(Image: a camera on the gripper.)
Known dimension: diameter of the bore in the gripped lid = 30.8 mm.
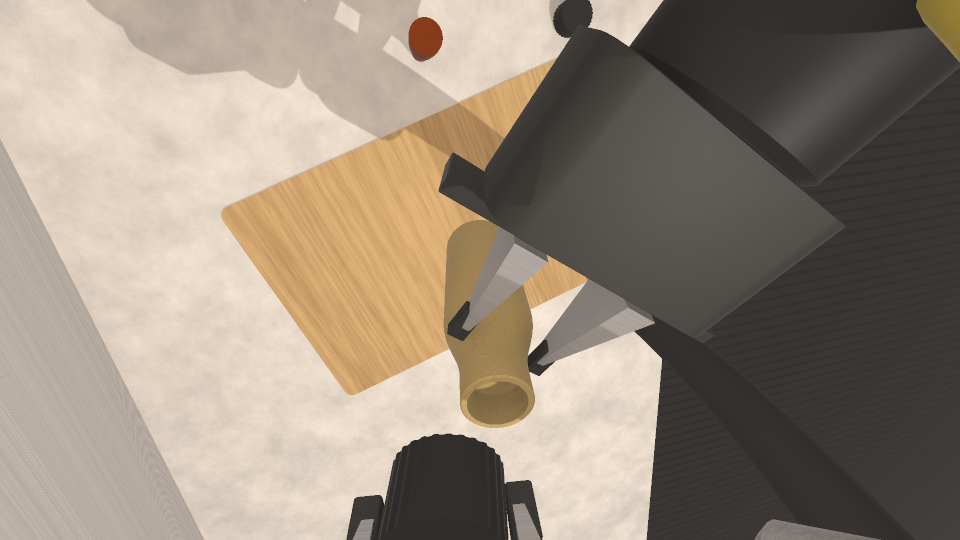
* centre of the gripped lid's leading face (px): [448, 470]
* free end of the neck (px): [497, 403]
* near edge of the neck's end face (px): [497, 377]
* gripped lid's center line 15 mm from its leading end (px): [445, 518]
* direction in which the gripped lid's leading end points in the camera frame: [-0.01, -0.49, 0.87]
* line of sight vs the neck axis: 49°
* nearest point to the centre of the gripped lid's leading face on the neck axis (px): [505, 468]
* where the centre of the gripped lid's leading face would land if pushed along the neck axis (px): [449, 404]

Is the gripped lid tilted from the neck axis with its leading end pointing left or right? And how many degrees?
3° right

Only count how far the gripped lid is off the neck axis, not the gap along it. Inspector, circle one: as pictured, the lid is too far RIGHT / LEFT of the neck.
Left

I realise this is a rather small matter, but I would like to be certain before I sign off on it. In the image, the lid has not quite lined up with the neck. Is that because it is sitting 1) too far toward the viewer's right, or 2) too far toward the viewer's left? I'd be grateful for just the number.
2

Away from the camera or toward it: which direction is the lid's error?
Toward the camera.

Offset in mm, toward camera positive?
1.4 mm
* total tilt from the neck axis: 3°
